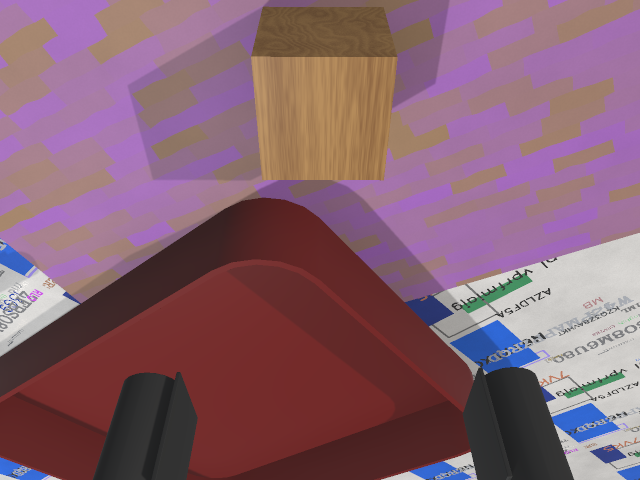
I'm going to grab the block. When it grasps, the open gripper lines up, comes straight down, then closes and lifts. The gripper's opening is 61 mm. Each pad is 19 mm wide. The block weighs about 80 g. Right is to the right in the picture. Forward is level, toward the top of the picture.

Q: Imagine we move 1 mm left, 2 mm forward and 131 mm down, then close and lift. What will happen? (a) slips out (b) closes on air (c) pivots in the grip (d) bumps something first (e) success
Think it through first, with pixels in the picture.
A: Open fingertips: (246, 100) and (396, 96)
Their height above the table: 32 mm
Way in: clear.
The fingers overlap it by 19 mm from their tips.
Width at the pads: 50 mm
Once gripped, the pads press on it head-on.
Weight: about 80 g
Center of mass: (323, 93), 1 mm horizontally from the middle of where it's gripped
The pads can hold that.
Answer: e

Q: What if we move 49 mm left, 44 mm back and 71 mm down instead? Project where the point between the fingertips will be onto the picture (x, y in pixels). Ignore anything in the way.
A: (196, 286)

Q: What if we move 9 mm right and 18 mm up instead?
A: (380, 477)
